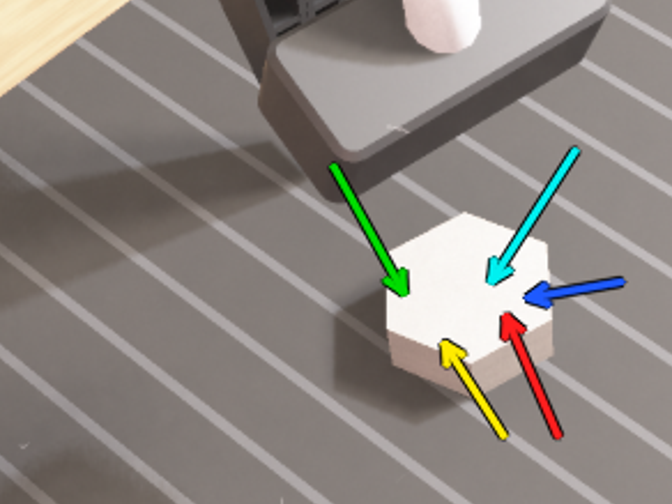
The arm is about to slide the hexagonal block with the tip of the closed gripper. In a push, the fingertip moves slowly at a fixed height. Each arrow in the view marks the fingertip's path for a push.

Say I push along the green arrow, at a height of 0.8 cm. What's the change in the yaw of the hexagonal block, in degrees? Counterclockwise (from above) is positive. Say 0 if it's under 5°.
22
